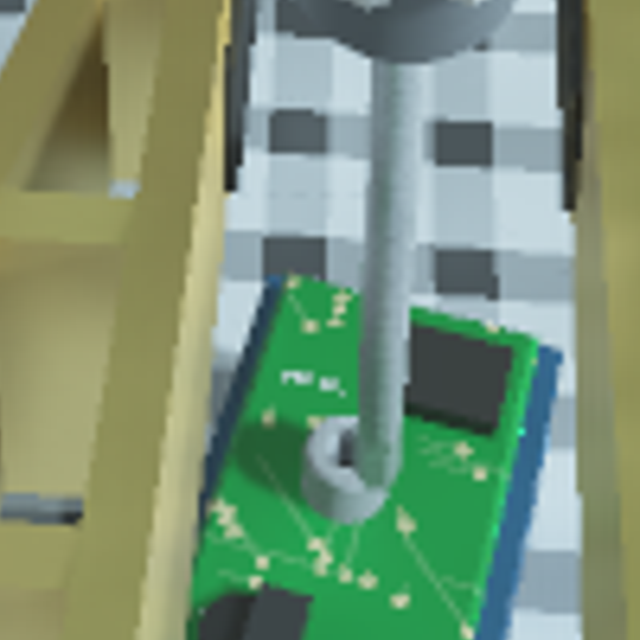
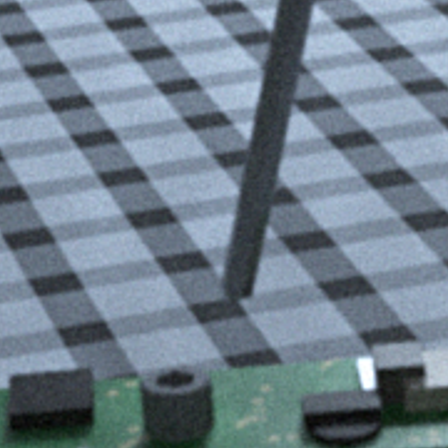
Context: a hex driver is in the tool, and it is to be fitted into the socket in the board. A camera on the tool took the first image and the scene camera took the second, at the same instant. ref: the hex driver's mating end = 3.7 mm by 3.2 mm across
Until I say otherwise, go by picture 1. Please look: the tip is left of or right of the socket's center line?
Right

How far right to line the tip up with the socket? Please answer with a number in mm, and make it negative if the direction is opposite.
-3

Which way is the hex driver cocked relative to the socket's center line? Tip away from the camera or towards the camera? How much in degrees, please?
15° away

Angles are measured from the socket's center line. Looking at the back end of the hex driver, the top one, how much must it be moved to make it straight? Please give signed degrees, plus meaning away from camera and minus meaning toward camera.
+15°

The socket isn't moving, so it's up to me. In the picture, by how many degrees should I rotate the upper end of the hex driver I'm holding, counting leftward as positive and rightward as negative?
-2°

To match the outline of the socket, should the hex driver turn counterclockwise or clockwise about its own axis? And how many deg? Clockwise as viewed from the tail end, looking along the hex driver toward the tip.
Can't tell exactly from this view: somewhere between 23° clockwise and 13° counterclockwise. A closer look or another angle would help.

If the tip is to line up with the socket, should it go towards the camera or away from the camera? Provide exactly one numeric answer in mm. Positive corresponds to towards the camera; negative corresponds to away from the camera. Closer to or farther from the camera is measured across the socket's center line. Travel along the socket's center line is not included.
-8

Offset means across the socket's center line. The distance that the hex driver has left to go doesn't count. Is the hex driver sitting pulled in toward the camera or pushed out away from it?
Pulled in toward the camera, 8 mm.
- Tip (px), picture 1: [376, 471]
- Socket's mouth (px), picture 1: [348, 448]
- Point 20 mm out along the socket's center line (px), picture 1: [364, 301]
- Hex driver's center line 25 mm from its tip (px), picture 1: [383, 347]
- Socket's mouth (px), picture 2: [175, 379]
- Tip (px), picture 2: [235, 294]
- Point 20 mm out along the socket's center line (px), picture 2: [160, 204]
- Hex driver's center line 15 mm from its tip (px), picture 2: [262, 163]
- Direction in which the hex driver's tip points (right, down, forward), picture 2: [-0.20, 0.90, 0.39]
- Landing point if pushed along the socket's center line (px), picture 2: [240, 359]
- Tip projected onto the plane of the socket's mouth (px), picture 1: [369, 526]
